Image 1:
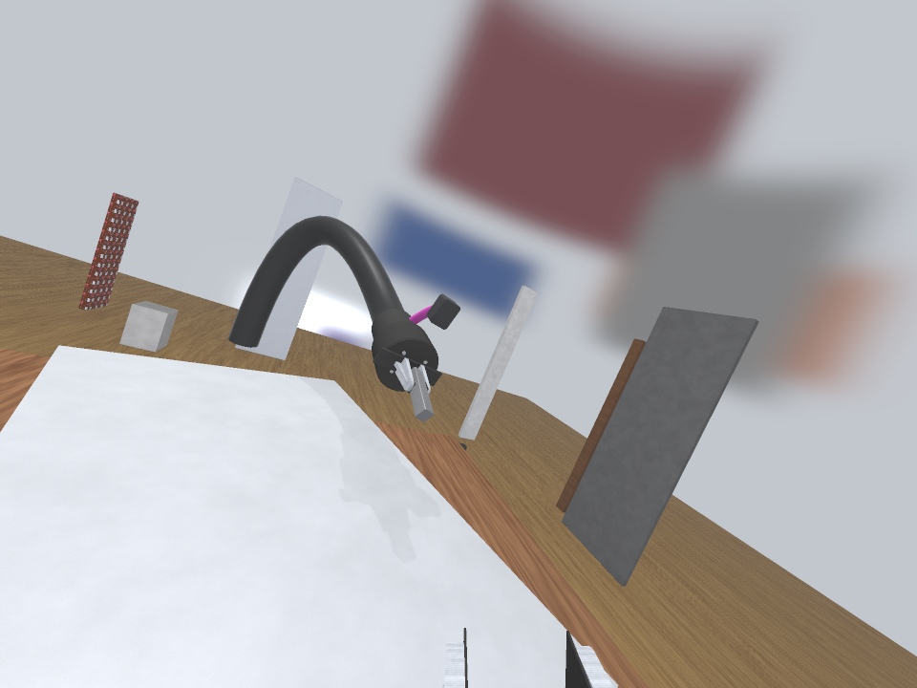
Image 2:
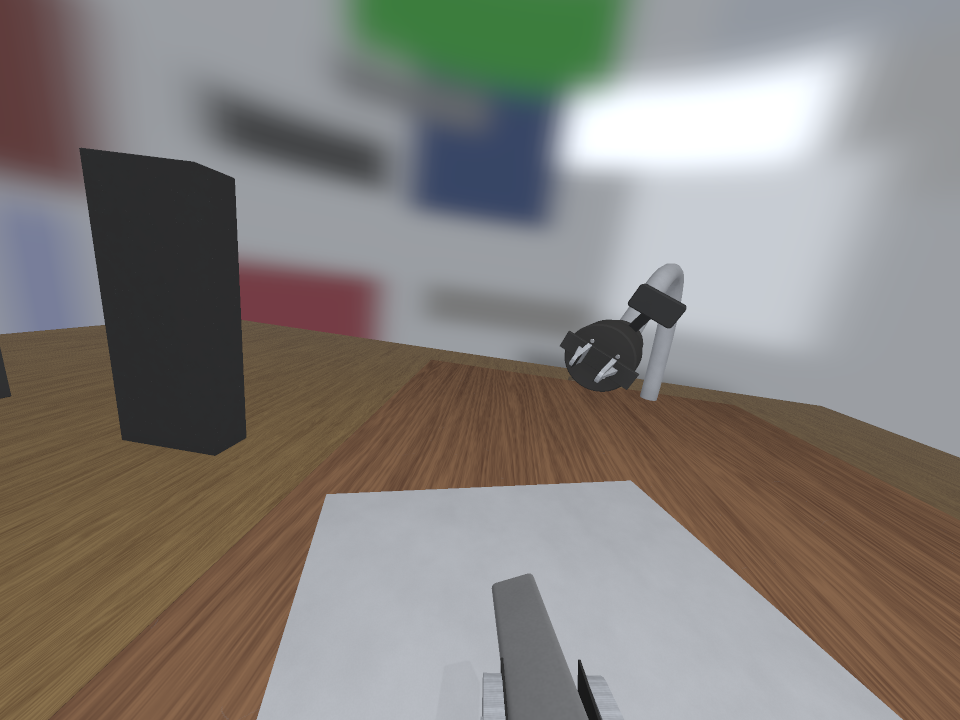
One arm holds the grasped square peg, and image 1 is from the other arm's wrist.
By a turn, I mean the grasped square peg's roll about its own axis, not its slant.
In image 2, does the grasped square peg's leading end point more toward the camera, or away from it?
Away
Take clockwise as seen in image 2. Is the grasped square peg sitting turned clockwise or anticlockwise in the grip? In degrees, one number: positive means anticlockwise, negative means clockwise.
15.6
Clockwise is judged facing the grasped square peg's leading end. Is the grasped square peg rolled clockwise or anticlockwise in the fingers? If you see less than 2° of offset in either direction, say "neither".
Clockwise
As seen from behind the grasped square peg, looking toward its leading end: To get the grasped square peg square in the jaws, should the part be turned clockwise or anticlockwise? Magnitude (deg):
Clockwise, 15.6°
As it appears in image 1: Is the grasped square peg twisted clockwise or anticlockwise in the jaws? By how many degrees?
Clockwise, 15.6°
